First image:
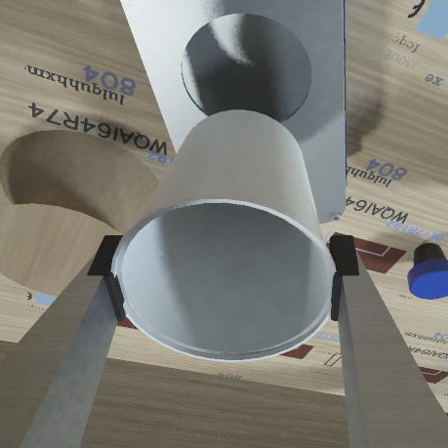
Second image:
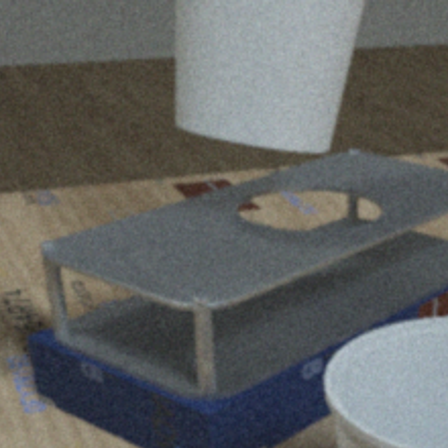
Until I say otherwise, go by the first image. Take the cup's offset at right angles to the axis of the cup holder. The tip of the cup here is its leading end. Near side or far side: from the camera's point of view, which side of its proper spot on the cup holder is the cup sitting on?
Far side
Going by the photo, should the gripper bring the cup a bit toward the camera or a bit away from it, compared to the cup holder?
A bit toward the camera, 23.1 mm.
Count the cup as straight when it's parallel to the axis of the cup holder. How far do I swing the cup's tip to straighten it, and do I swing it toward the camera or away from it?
12°, toward the camera
